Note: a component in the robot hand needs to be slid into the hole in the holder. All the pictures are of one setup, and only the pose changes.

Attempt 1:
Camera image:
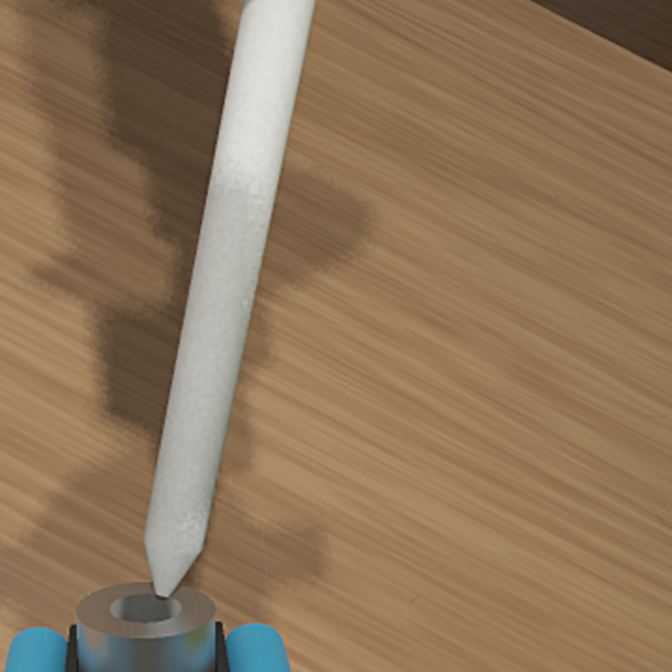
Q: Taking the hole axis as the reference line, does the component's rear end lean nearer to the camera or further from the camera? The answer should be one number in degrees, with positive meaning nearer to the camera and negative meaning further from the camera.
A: -5
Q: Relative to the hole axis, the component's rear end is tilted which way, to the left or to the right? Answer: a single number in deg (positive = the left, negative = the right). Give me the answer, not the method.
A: -11
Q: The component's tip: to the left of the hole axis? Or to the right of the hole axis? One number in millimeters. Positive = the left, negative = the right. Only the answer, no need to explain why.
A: -2
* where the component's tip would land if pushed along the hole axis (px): (162, 596)

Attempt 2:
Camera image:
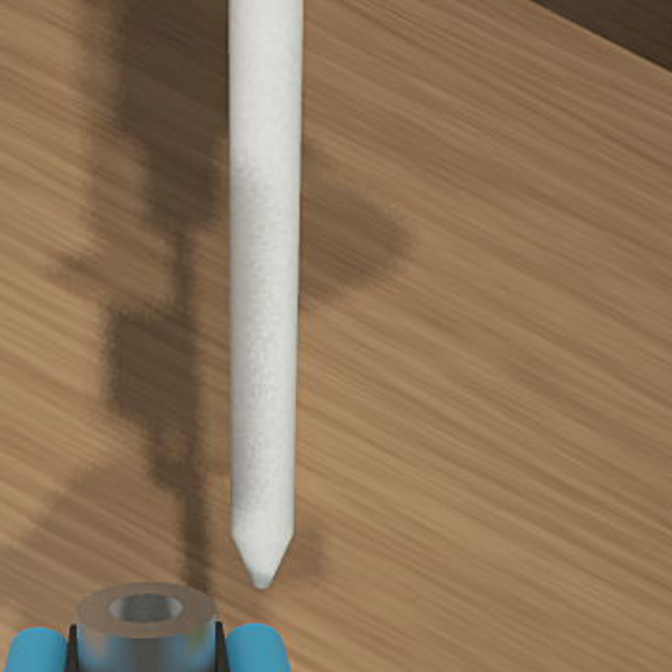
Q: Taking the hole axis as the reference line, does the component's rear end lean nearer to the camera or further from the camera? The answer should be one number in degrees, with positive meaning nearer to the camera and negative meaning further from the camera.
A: -4
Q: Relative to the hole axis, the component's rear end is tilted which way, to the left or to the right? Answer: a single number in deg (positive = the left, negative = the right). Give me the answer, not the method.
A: 1
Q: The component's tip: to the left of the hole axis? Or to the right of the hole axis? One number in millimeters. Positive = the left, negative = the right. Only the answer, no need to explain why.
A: -16
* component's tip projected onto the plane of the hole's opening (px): (260, 604)

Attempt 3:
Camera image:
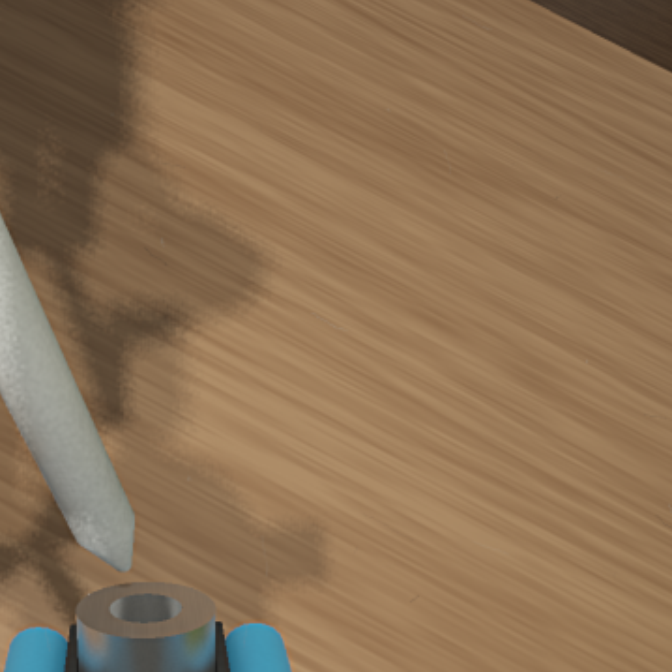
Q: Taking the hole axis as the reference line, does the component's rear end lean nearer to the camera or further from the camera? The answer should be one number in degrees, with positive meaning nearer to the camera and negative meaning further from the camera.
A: 21
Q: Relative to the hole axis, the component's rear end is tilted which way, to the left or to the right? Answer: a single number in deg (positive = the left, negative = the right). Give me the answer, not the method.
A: 18
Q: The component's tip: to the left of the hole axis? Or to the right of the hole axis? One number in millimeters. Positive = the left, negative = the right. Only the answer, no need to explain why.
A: 3
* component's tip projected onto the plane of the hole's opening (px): (125, 601)

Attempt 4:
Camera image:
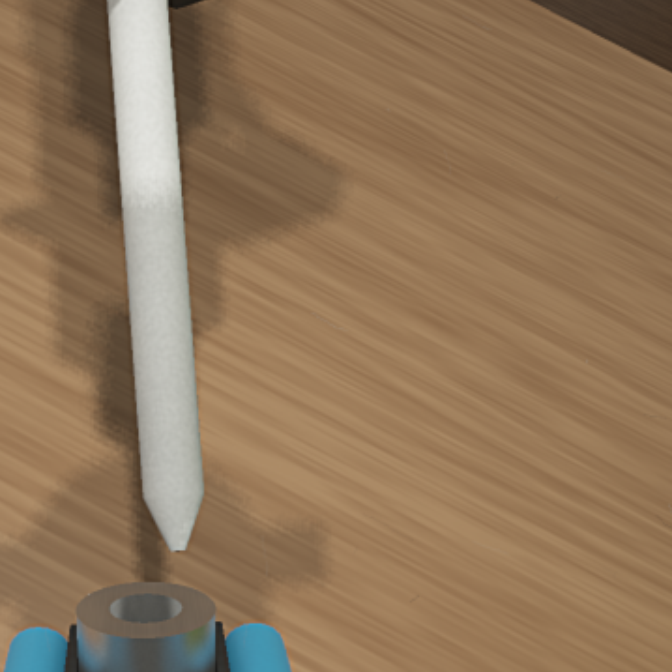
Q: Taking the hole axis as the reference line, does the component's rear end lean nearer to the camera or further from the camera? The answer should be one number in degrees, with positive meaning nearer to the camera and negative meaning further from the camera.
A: -21
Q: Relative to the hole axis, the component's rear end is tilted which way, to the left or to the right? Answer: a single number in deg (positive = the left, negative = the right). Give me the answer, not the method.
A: 3
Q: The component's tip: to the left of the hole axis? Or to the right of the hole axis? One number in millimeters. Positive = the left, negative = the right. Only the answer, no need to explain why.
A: -5
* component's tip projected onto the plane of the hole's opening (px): (178, 600)

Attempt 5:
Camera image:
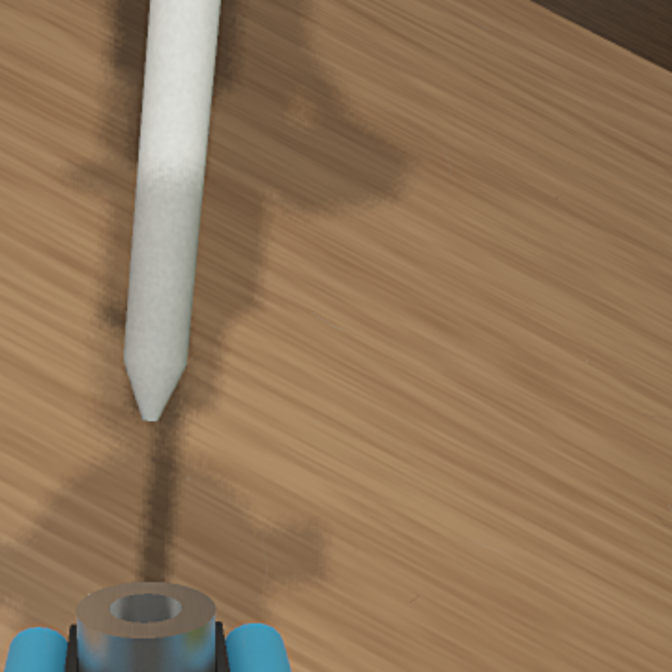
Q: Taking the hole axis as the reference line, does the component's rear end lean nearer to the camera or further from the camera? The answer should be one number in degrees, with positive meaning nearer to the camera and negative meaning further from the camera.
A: -5
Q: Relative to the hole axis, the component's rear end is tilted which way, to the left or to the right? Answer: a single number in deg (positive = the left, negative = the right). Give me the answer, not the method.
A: -6
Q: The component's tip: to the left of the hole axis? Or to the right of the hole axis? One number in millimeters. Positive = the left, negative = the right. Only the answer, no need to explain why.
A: -1
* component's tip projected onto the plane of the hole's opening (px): (152, 591)

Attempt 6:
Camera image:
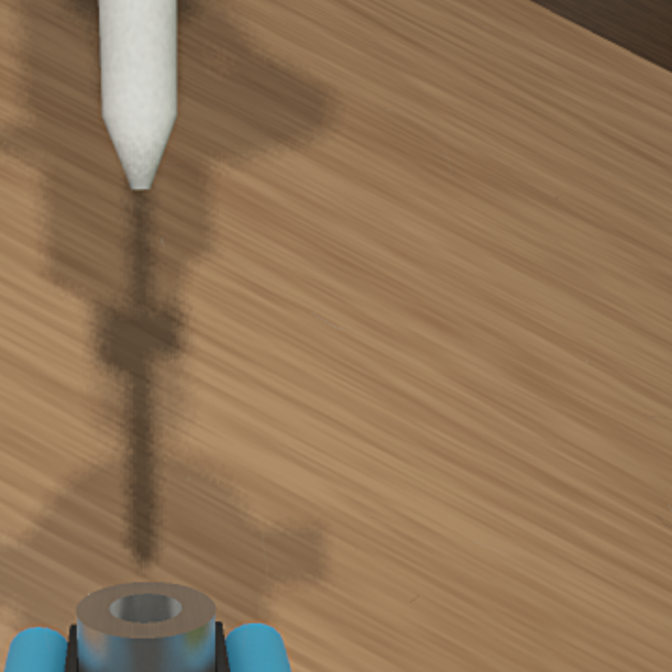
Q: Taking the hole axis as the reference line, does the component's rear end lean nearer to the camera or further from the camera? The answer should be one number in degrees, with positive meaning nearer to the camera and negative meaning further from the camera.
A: 0
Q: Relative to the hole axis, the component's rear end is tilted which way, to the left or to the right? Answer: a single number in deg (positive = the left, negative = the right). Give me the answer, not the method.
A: 0
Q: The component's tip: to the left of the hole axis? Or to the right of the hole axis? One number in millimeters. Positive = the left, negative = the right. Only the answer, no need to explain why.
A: 0
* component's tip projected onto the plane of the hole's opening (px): (148, 608)

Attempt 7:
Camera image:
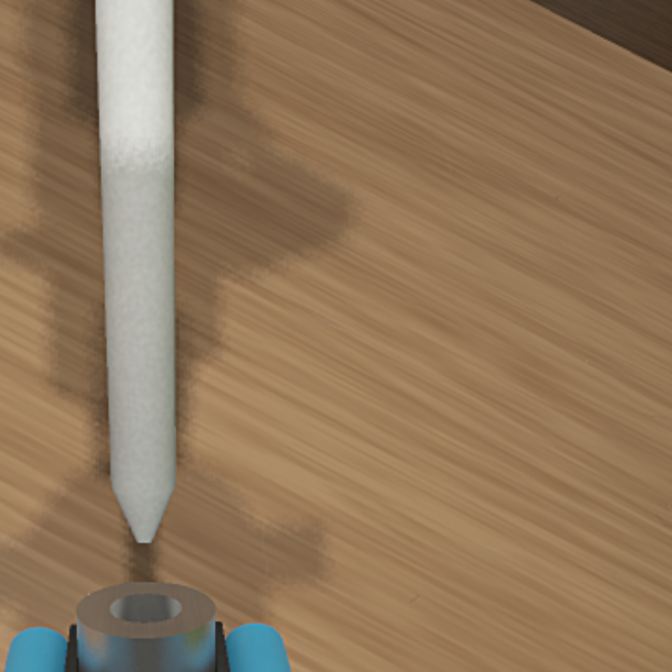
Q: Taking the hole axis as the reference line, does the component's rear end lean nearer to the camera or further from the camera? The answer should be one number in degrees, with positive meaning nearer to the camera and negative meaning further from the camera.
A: 0
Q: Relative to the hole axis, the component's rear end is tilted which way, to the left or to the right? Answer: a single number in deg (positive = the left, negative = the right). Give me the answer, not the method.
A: 0
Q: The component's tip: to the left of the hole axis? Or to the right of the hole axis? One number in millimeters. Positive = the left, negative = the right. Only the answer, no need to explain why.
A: 0
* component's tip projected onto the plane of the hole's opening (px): (145, 607)

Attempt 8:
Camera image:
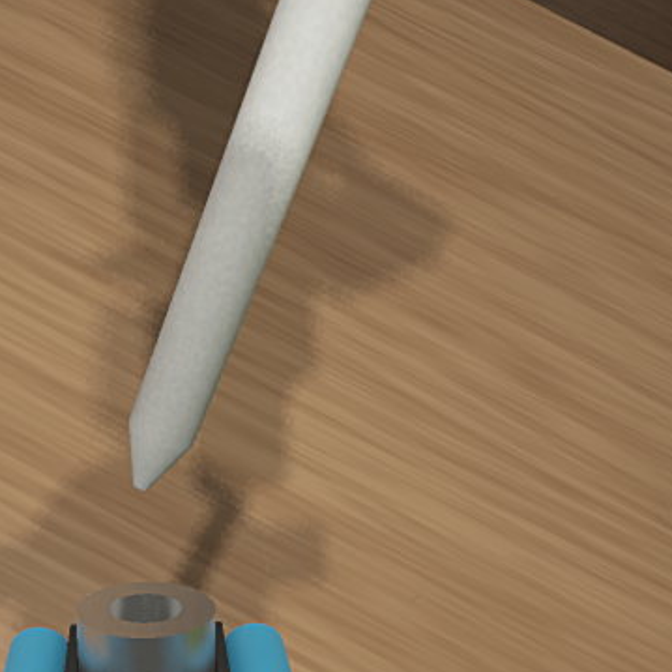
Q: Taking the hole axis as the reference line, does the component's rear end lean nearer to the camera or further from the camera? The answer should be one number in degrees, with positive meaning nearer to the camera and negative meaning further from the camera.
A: 8
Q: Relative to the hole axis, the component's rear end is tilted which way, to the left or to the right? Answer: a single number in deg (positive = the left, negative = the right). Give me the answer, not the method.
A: -20
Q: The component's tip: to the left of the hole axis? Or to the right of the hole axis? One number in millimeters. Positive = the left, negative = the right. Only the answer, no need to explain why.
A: 0
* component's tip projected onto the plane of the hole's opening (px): (143, 617)
